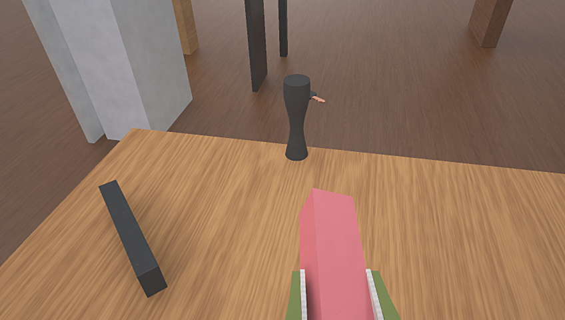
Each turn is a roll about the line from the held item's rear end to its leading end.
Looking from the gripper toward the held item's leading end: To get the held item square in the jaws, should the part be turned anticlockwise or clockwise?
anticlockwise

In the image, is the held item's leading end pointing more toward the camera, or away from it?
away
